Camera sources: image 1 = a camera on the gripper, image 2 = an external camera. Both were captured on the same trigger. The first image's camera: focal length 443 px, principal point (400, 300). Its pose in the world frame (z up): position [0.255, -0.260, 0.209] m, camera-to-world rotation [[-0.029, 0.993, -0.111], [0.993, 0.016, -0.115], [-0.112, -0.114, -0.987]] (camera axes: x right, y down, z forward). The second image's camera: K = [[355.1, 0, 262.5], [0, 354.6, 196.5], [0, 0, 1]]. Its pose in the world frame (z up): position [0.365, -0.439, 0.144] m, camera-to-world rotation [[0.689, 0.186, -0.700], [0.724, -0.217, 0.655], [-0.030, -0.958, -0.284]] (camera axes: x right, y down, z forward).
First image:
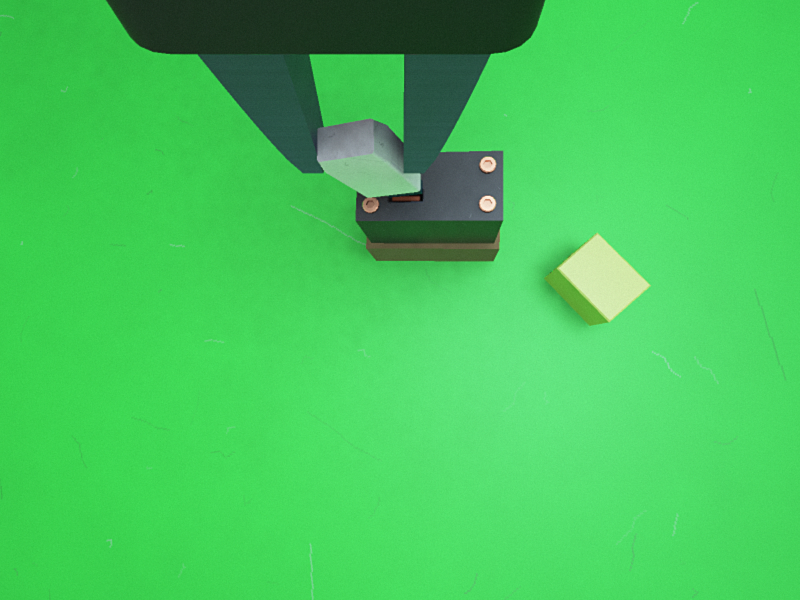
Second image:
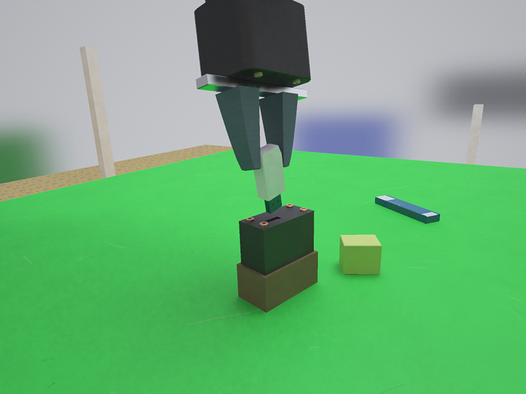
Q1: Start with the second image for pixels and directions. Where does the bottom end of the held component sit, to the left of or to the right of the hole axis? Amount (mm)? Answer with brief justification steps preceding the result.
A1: Bottom at (274, 209), hole at (273, 219)
Gap along the axis ≈ 7.6 mm
Pushed straight in, it lands at (274, 219)
Its miss has a component of 1.3 px to the right
Scale that way ≈ 1.44 px/mm
Offset = 1.3 / 1.44 = 0.9 mm
Answer: 0.9 mm right
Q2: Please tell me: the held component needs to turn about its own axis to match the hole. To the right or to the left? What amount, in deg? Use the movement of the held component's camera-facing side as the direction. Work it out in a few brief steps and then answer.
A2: Across its bottom, its midline runs from (268, 213) to (279, 205)
Matched to the hole, that would run from (268, 213) to (280, 205)
So it's rolled about 2° to the right
Answer: 2° left
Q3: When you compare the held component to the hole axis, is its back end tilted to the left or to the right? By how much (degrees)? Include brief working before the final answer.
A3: Bottom at (274, 209)
30 mm back along its center line: (268, 169)
If it were straight, that would be at (273, 166)
The difference has a component of 4.6 px to the left
At about 1.53 px/mm, that's 4.6 / 1.53 = 3.0 mm
Its back end leans asin(3.0 / 30) = 6° that way, so its bottom points to the right
Answer: 6° left
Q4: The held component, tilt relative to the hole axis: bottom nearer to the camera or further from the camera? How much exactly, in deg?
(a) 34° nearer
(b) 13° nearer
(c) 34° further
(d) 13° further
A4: d
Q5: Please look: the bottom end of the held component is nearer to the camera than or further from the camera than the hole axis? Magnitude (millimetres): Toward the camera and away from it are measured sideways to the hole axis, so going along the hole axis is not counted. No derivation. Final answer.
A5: 0.0 mm
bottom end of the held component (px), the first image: (405, 189)
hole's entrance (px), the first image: (405, 195)
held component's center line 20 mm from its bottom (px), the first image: (383, 171)
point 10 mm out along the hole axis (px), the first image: (402, 184)
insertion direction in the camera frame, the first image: [0.11, 0.11, 0.99]
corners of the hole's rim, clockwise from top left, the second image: (264, 221), (276, 216), (281, 218), (269, 222)
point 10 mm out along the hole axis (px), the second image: (272, 205)
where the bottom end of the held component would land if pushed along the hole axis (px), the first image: (407, 197)
